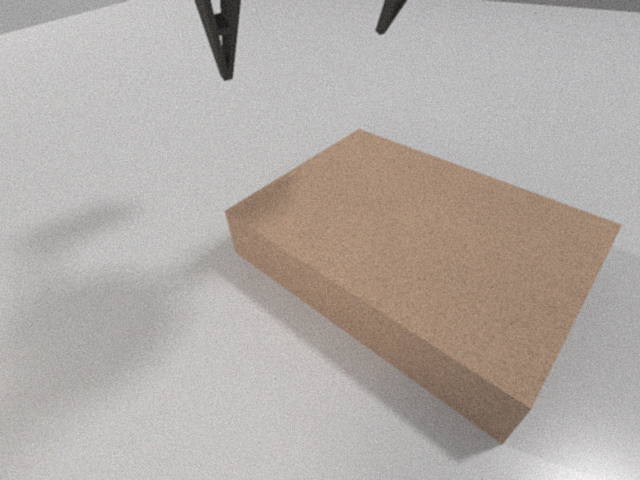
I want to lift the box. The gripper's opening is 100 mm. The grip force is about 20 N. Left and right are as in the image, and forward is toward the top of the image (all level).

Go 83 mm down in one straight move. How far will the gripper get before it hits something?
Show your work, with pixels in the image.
Path of the gripper's tip: [311, 52] to [317, 179]
Height above the table: 138 mm to 55 mm
Nothing is in the way.
Answer: All the way
